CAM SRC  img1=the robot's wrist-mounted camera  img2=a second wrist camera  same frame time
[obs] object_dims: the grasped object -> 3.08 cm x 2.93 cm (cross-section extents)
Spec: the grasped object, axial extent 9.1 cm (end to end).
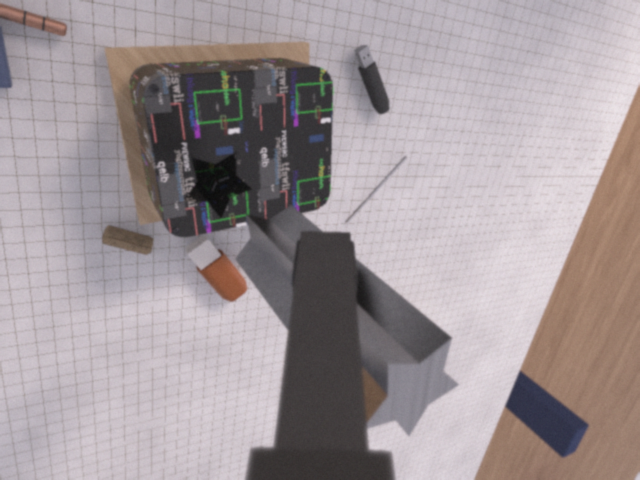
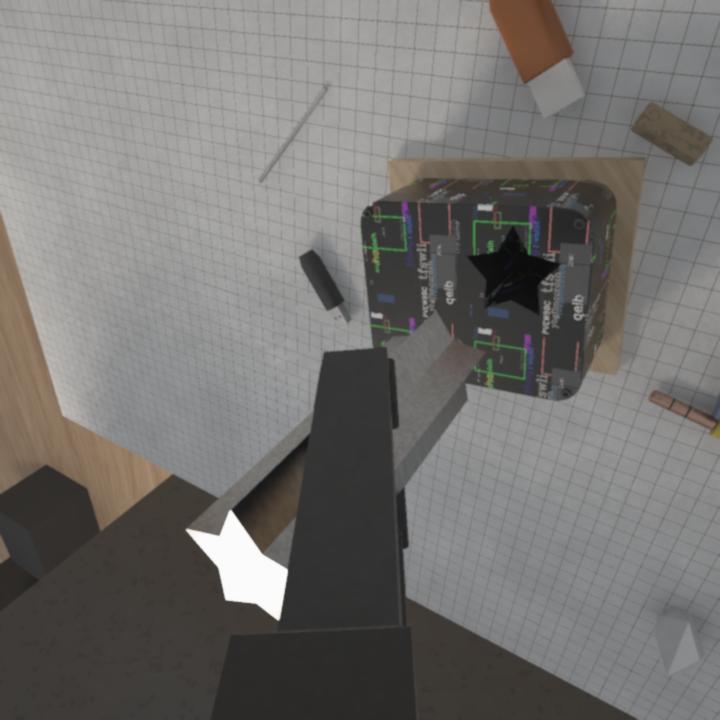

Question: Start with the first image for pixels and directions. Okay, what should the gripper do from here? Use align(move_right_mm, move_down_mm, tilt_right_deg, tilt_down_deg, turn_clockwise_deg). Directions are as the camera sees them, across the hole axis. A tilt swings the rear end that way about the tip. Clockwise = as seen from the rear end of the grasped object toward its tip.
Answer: align(-0.1, 1.2, 0, 1, 0)
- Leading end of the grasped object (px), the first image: [270, 239]
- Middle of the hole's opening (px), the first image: [217, 184]
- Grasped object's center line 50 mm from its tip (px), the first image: [332, 303]
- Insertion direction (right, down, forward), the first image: [-0.47, -0.42, 0.77]
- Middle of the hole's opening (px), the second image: [511, 274]
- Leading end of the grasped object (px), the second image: [438, 358]
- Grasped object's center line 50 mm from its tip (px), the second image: [355, 450]
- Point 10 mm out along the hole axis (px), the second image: [503, 283]
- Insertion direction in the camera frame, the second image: [0.51, -0.45, 0.73]
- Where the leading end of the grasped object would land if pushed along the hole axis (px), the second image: [511, 277]
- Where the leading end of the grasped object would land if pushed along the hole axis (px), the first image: [217, 182]
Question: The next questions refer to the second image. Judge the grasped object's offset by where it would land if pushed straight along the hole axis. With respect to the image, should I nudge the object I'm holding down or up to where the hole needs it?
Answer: up
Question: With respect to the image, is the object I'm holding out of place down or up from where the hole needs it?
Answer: down
